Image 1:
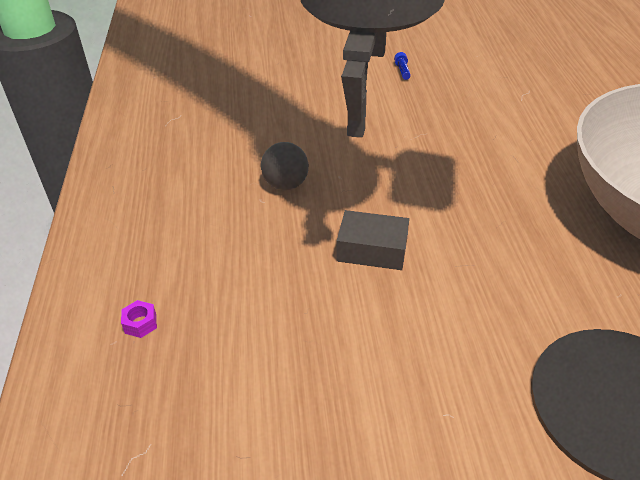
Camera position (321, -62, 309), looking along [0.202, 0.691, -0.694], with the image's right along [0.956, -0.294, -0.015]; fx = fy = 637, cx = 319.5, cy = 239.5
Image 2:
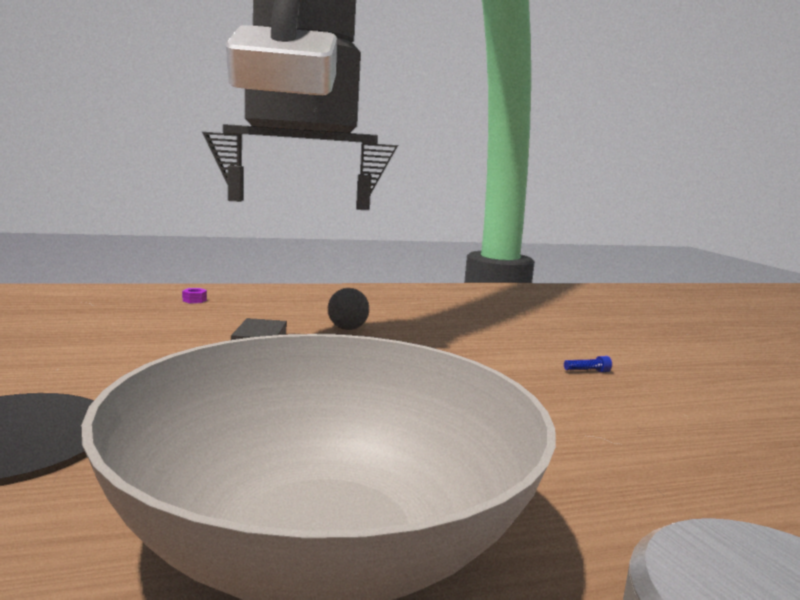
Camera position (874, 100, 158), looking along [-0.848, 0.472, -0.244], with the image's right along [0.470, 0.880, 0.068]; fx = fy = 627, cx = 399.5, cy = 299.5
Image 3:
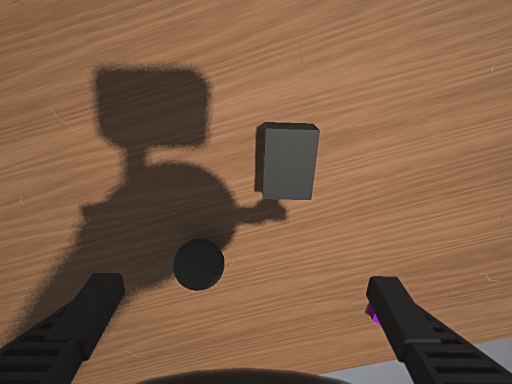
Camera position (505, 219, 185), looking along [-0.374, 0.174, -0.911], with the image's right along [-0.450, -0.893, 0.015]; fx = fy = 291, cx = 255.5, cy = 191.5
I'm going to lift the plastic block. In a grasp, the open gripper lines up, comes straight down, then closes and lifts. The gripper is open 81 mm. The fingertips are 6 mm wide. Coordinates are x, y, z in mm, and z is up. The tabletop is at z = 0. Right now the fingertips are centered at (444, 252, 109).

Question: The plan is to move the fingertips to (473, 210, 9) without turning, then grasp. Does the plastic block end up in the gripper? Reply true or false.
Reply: false
